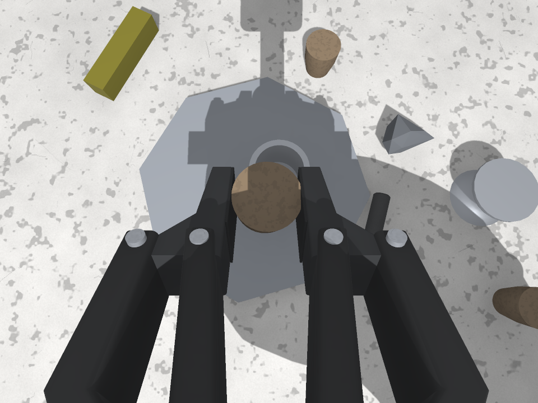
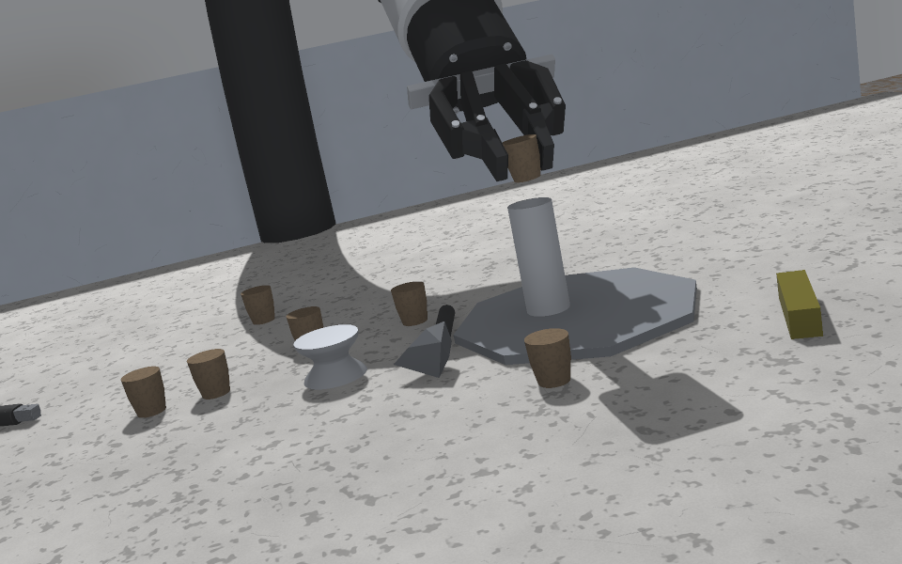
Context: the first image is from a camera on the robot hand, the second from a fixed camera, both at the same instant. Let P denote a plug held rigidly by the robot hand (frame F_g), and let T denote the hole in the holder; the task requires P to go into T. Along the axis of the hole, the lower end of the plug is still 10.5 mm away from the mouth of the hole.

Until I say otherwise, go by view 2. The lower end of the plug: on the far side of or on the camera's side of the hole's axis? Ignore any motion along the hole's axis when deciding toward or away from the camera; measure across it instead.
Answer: Far side
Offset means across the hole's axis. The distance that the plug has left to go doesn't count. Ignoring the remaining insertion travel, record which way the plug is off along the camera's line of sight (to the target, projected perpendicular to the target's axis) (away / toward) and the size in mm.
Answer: Away, 19 mm
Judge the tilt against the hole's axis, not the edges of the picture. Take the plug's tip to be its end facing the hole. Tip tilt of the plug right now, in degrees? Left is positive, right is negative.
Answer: -4°
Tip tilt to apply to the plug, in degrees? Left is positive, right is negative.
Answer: +4°
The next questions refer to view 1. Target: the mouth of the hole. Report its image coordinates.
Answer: (279, 168)
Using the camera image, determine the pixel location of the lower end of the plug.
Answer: (262, 208)
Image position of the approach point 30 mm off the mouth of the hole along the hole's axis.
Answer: (283, 141)
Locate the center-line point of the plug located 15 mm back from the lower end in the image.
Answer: (265, 200)
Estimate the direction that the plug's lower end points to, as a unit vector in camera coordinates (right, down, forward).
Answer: [-0.07, 0.18, 0.98]
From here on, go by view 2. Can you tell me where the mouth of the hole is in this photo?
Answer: (529, 203)
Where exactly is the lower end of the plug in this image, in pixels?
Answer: (527, 178)
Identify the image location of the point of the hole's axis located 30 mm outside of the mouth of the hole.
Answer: (519, 149)
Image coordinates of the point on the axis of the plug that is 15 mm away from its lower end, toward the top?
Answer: (521, 152)
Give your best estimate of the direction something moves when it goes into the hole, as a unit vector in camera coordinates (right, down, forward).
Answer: [0.20, 0.94, 0.26]
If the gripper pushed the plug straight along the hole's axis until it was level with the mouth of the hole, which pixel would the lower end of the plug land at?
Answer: (530, 196)
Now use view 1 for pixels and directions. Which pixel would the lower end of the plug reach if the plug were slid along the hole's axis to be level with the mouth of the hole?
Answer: (263, 212)
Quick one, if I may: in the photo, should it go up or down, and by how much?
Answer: Up, 18 mm
